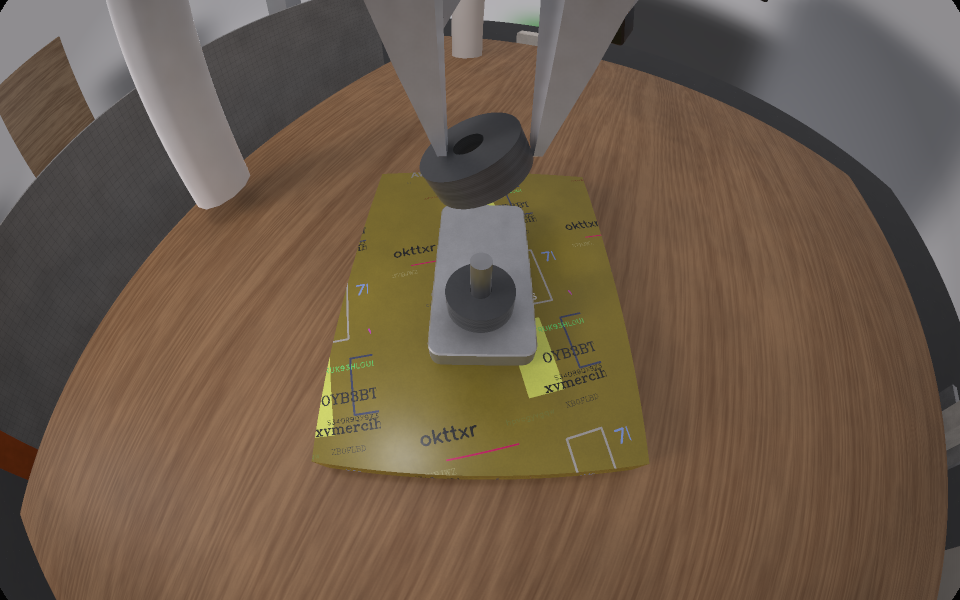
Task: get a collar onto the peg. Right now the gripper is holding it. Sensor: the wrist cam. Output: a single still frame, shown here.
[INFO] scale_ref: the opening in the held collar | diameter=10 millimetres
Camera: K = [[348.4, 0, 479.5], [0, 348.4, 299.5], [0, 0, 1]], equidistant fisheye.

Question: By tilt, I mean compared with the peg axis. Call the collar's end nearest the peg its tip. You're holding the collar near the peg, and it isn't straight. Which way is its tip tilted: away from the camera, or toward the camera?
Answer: away
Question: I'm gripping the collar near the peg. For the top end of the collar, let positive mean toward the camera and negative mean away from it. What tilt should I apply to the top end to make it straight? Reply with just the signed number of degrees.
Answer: -3
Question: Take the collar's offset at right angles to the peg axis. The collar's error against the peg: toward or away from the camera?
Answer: Toward
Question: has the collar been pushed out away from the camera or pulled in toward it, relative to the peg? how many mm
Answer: pulled in toward the camera, 2.1 mm
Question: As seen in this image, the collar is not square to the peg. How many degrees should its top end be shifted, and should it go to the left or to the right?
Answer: 25 degrees, to the right
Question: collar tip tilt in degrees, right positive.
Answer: 25
